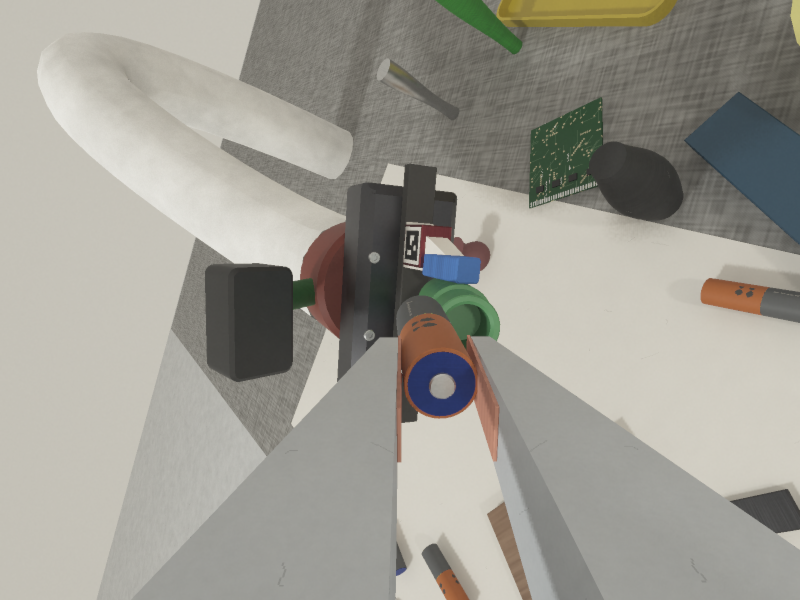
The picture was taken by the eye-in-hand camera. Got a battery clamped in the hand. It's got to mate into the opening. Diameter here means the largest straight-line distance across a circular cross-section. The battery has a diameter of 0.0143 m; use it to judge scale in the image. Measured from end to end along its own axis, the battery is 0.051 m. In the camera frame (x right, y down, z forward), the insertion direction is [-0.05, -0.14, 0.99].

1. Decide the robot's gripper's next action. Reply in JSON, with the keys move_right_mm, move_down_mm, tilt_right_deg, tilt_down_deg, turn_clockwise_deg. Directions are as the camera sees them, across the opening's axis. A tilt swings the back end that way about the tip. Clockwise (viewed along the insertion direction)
{"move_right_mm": 15.4, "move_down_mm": 4.5, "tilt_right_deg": 0, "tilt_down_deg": -4, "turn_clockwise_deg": 0}

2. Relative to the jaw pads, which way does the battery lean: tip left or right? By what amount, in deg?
2° left

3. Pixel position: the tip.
(420, 318)

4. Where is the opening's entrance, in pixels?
(467, 328)

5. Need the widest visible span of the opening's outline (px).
48

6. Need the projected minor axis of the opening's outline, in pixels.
46

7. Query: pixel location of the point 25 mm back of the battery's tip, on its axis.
(428, 344)

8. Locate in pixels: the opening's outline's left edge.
(443, 328)

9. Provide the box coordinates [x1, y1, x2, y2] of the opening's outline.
[443, 304, 491, 351]

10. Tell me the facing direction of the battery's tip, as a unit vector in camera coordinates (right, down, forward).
[-0.04, -0.21, 0.98]

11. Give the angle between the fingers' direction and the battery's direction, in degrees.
4

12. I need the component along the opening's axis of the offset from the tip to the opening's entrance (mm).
7.9

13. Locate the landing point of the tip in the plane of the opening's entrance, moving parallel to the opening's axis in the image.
(418, 314)
